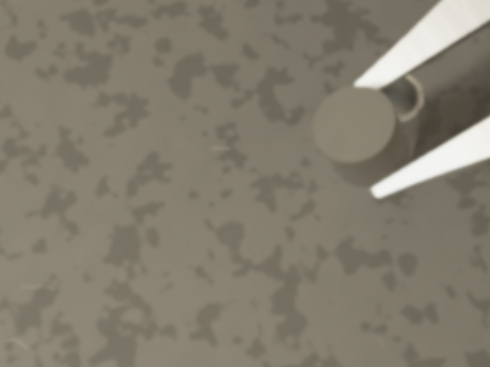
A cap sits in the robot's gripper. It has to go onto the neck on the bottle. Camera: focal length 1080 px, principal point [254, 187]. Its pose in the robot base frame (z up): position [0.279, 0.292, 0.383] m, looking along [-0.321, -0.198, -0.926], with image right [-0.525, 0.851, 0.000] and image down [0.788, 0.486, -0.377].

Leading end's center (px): [370, 150]
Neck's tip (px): [394, 95]
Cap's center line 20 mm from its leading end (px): [355, 126]
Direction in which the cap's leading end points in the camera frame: [0.33, 0.35, 0.88]
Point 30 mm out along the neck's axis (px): [406, 51]
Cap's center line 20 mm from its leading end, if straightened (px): [376, 124]
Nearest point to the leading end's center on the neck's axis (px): [396, 89]
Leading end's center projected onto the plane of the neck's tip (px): [369, 155]
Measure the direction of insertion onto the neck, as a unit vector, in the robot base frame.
[0.00, 0.00, -1.00]
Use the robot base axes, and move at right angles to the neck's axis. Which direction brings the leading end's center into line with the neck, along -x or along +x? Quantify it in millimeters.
-x, 24.1 mm
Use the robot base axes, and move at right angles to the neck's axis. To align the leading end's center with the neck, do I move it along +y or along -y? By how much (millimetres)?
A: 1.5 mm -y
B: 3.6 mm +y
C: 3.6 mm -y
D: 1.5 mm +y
C
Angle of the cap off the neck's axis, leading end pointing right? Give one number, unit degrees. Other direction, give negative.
18
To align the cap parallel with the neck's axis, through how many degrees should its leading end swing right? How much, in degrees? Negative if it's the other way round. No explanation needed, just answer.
-18
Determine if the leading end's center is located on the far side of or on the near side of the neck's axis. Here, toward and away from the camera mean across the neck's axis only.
Near side
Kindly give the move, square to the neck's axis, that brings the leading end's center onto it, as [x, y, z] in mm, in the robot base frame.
[-24.1, -3.6, 0.0]
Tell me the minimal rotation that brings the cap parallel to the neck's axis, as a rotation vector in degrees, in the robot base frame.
[-16, -10, 0]
